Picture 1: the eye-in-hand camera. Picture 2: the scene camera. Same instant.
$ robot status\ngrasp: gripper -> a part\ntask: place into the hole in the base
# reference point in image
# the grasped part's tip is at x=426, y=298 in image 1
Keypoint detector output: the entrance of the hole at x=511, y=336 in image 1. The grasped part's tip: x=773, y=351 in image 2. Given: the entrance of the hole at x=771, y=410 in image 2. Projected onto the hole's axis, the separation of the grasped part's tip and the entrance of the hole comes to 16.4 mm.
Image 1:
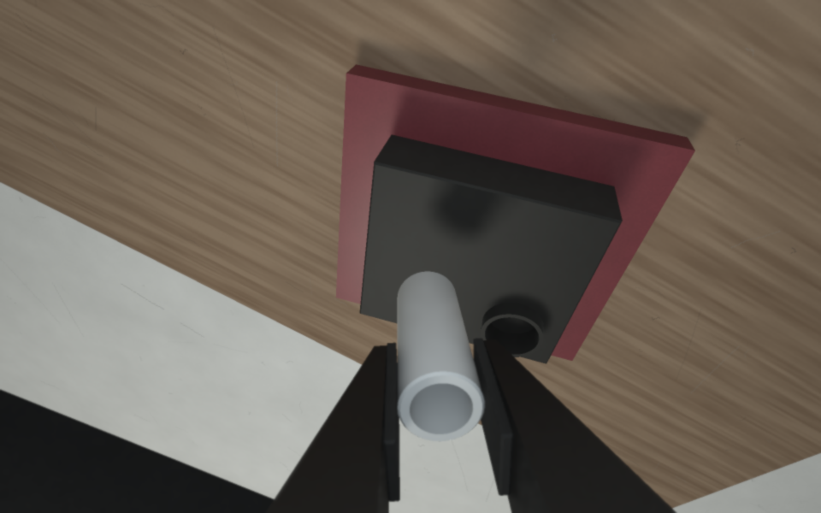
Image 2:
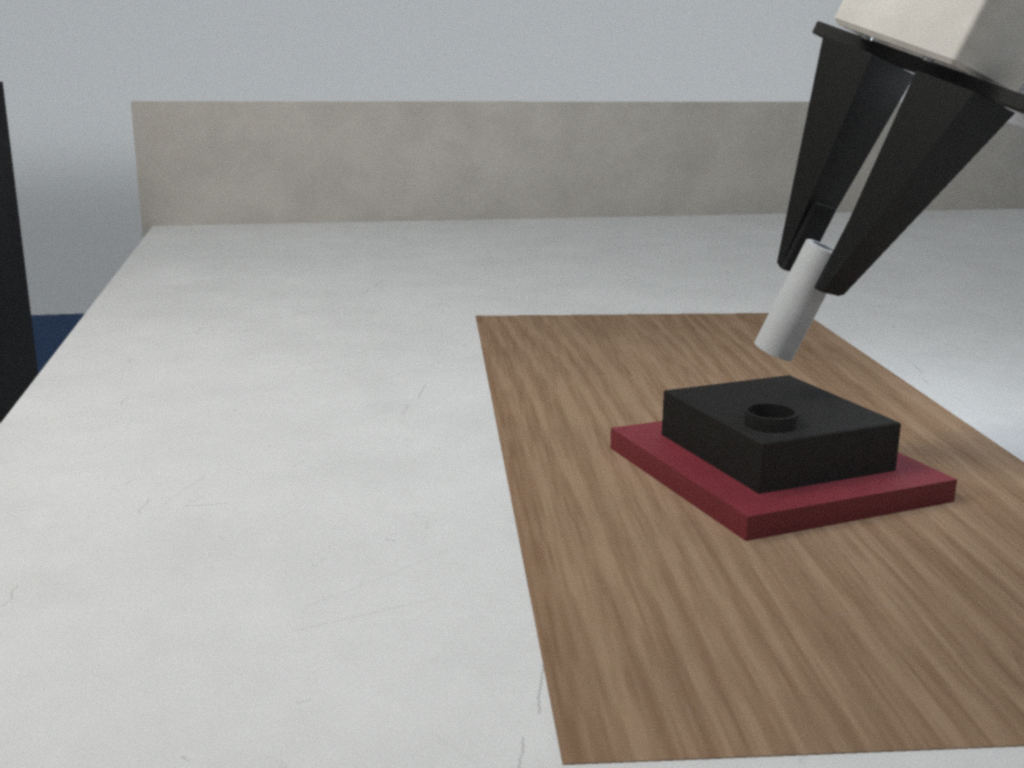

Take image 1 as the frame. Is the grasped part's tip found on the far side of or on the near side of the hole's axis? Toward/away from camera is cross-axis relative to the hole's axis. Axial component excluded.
Near side

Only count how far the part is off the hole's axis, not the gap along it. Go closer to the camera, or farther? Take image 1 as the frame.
Farther.

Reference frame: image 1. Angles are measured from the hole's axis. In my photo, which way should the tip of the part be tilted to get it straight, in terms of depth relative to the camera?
Toward the camera

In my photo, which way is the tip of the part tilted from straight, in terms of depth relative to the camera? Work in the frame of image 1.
Away from the camera

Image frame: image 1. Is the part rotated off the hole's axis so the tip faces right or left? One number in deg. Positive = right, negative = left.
-13

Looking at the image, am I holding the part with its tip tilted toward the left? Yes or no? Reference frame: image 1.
Yes

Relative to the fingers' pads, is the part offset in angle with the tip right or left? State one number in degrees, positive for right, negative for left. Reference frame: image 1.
0

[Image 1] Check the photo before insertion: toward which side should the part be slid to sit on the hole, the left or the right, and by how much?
The right, 31.9 mm
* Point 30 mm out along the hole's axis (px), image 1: x=506, y=401
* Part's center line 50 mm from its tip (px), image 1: x=439, y=396
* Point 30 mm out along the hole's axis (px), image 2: x=776, y=345
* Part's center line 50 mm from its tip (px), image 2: x=822, y=256
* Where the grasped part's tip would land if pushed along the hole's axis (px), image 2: x=770, y=384
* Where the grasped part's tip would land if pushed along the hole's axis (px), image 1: x=435, y=267
